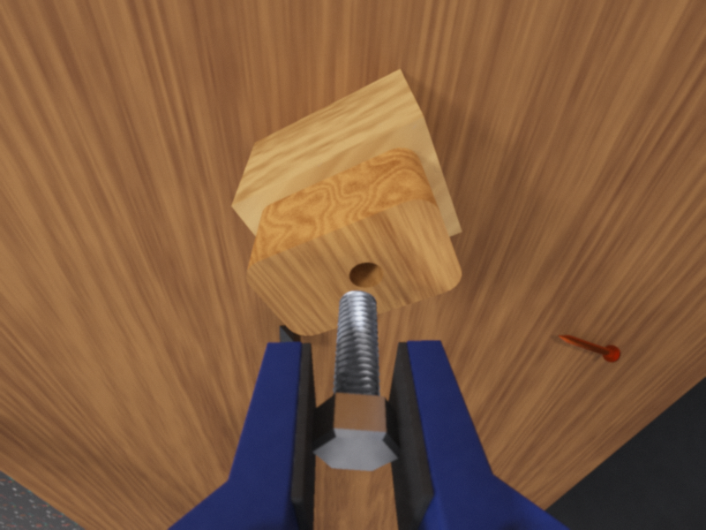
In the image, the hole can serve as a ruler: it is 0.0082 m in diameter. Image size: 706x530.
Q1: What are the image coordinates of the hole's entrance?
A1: (366, 275)

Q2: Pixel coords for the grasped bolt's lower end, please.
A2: (358, 302)

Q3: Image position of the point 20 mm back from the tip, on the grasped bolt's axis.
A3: (356, 390)

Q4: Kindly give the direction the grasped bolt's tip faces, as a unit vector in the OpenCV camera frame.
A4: [0.04, -0.66, 0.75]

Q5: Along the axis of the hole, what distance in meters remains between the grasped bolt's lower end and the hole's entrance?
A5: 0.0120 m

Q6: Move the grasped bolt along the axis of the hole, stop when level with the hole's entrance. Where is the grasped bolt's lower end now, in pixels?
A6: (355, 264)

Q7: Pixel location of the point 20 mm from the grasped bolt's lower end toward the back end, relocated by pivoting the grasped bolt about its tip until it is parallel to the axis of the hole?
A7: (363, 390)

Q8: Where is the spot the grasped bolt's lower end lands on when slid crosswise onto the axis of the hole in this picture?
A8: (370, 313)

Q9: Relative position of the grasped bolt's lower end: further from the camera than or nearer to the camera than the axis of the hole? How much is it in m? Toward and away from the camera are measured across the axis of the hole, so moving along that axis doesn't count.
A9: 0.0036 m nearer

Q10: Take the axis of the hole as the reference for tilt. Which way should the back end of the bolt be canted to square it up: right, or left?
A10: It should be canted right.

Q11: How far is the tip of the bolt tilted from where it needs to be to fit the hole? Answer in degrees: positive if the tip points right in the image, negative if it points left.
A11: +4°

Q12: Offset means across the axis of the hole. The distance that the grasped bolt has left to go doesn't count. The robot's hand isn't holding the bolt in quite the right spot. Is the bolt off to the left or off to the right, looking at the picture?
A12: It's off to the left.

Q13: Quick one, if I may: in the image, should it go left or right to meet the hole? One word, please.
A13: right
